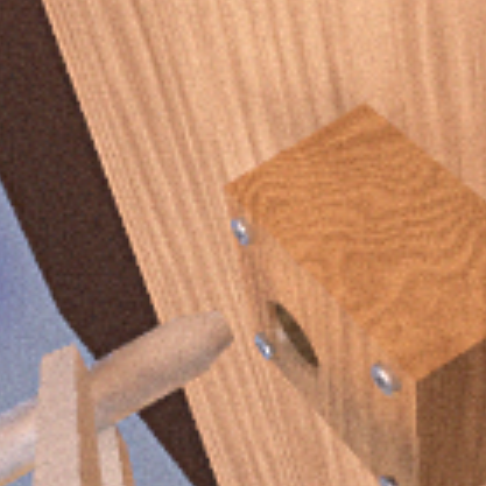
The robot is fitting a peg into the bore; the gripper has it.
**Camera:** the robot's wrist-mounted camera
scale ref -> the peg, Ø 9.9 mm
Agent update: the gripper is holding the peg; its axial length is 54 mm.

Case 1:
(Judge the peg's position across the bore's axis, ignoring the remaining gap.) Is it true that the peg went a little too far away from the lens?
No

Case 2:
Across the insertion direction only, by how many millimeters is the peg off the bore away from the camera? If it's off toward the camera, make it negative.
-11.0 mm

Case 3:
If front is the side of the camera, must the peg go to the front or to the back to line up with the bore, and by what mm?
To the back, 11.0 mm.

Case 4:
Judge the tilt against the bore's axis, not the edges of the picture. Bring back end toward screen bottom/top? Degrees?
Toward screen bottom, 2°

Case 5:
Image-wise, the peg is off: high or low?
High

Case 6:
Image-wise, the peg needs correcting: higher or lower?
Lower
